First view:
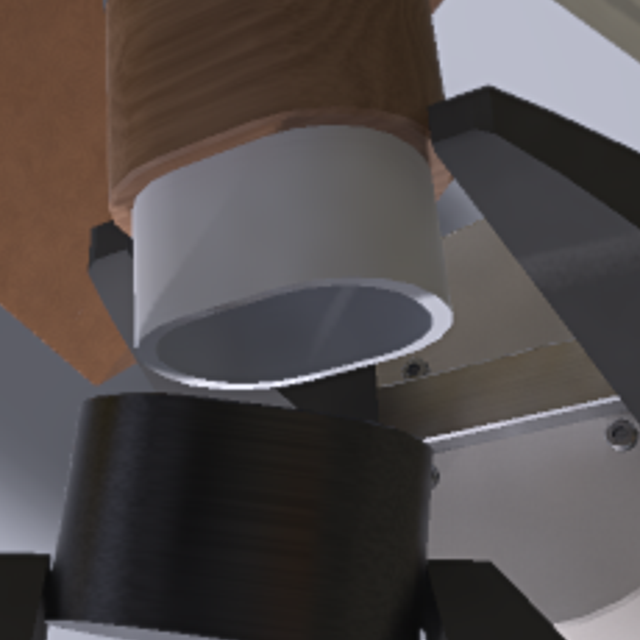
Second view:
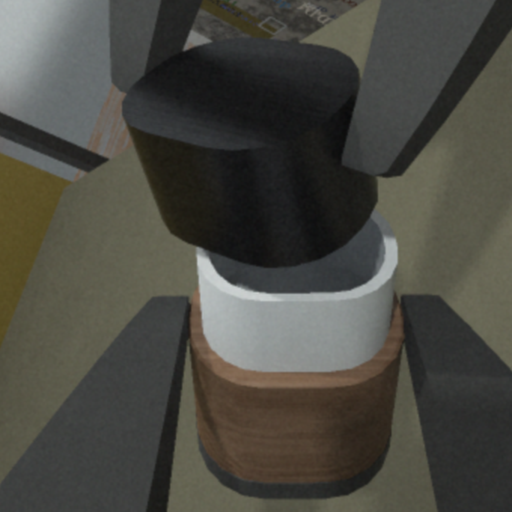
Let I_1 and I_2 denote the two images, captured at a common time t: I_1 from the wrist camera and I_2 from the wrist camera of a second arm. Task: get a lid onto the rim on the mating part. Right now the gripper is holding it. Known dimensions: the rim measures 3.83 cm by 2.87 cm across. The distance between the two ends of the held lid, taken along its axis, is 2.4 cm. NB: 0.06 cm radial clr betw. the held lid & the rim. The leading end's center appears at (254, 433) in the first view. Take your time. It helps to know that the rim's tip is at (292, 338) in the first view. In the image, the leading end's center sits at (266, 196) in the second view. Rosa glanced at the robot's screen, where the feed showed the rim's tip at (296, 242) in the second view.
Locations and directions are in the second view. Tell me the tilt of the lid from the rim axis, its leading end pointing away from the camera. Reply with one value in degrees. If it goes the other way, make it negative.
-1
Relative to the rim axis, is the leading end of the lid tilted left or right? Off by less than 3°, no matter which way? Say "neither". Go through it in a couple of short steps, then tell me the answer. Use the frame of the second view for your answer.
Leading end at (266, 196)
20 mm back along its center line: (242, 106)
If it were straight, that would be at (265, 105)
The difference has a component of 23.8 px left
At about 5.86 px/mm, that's 23.8 / 5.86 = 4.1 mm
Its rear end leans asin(4.1 / 20) = 12° that way, so its leading end points right
So: Right
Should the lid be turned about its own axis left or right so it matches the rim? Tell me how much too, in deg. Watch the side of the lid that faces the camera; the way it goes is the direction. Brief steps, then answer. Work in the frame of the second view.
Across its leading end, its midline runs from (184, 172) to (366, 224)
Matched to the rim, that would run from (159, 214) to (378, 177)
So it's rolled about 35° left
So: Right, 35°
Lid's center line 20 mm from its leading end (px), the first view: (234, 610)
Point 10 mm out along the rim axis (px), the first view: (299, 419)
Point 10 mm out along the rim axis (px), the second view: (297, 202)
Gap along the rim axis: 10.8 mm
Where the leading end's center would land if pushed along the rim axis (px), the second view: (267, 239)
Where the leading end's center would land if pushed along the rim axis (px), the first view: (248, 347)
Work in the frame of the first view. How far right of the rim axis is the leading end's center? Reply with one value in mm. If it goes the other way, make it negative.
-5.3
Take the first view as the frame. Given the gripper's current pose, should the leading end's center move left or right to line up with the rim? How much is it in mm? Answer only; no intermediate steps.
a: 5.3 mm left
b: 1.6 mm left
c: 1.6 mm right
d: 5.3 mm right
d
